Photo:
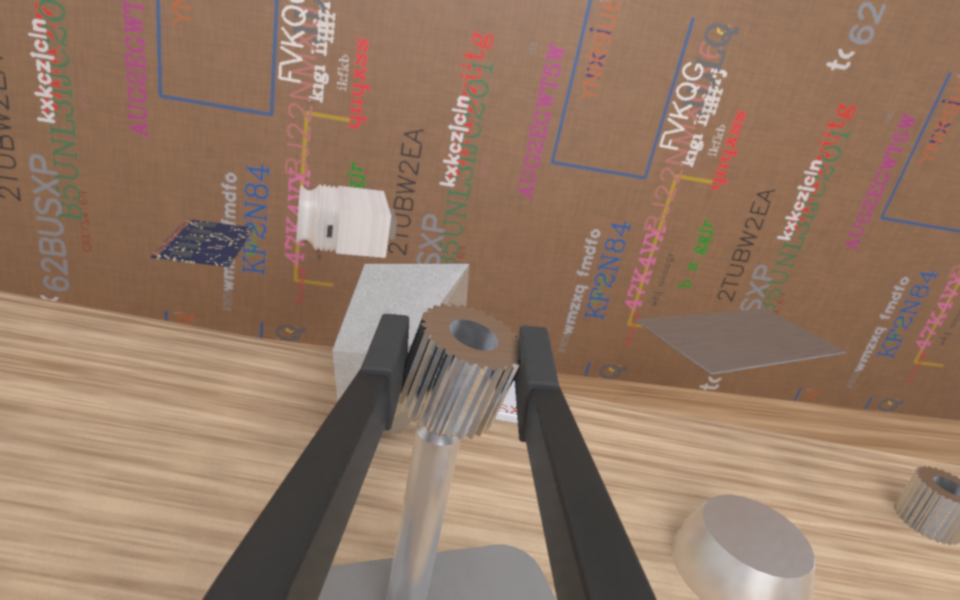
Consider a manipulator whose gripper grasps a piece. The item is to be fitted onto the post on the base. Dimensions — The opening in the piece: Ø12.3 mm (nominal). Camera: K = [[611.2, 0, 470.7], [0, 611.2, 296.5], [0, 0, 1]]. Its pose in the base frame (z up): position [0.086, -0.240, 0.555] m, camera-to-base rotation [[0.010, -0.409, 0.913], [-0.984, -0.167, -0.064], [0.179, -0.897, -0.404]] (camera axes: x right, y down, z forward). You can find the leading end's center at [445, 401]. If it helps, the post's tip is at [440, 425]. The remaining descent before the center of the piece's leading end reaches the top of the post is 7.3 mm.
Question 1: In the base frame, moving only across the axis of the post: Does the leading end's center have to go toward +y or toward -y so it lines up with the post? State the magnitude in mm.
+y, 0.1 mm
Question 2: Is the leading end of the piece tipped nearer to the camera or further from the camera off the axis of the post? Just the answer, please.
further
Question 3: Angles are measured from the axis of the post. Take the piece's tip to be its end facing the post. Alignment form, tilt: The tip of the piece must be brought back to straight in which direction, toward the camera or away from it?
The tip must be brought back 3.1° toward the camera.
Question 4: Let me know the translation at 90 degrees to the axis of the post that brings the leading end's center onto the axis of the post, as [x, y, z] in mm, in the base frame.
[0.0, 0.1, 0.0]
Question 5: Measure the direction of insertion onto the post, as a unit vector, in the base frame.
[0.00, 0.00, -1.00]
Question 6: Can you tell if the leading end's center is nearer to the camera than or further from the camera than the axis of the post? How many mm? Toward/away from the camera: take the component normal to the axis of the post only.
0.0 mm
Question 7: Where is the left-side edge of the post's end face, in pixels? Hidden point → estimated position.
[424, 422]
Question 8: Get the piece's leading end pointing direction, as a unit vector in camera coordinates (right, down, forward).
[-0.34, 0.83, 0.45]
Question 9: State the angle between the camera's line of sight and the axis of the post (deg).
54.0 deg
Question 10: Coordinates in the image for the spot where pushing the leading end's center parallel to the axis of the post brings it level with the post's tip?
[440, 425]
